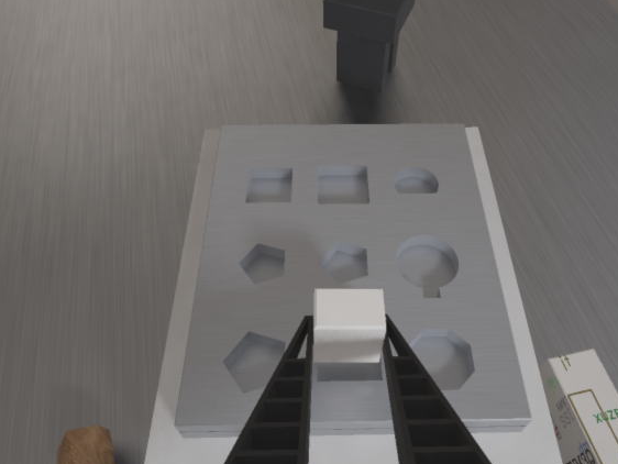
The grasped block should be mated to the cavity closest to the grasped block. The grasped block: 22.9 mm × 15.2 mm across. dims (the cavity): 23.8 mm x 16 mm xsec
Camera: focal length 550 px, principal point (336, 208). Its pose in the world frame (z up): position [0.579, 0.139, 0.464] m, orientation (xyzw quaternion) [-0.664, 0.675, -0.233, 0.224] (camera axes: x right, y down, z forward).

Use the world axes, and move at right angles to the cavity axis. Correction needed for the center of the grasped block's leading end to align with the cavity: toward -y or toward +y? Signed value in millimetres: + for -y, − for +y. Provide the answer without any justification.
1.5
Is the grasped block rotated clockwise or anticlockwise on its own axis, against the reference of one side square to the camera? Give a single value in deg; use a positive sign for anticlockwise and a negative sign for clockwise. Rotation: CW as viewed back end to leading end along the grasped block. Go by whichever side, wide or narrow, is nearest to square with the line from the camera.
8
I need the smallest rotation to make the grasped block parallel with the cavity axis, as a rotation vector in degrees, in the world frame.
[-2, -3, 0]
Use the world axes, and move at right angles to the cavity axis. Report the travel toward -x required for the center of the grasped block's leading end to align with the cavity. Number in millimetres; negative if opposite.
1.9
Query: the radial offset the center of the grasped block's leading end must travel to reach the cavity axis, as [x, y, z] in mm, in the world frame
[-1.9, -1.5, 0.0]
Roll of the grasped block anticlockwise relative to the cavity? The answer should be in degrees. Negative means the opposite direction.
0
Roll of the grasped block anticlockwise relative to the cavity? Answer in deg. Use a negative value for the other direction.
0
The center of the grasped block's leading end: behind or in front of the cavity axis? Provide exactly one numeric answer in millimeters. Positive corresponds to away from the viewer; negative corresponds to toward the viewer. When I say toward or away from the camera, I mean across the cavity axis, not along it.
1.7
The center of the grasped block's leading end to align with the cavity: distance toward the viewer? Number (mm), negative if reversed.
1.7
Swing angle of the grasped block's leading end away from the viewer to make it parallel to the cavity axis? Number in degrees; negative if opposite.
3
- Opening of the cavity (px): (349, 359)
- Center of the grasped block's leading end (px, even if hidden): (345, 343)
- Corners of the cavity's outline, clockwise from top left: (317, 340), (379, 339), (382, 380), (317, 381)
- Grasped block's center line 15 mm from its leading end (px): (347, 322)
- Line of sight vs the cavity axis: 22°
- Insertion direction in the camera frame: [-0.01, 0.61, 0.79]
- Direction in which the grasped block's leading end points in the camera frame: [-0.04, 0.65, 0.76]
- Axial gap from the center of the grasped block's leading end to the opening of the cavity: 10.6 mm
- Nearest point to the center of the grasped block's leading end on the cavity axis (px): (349, 348)
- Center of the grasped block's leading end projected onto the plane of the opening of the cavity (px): (344, 355)
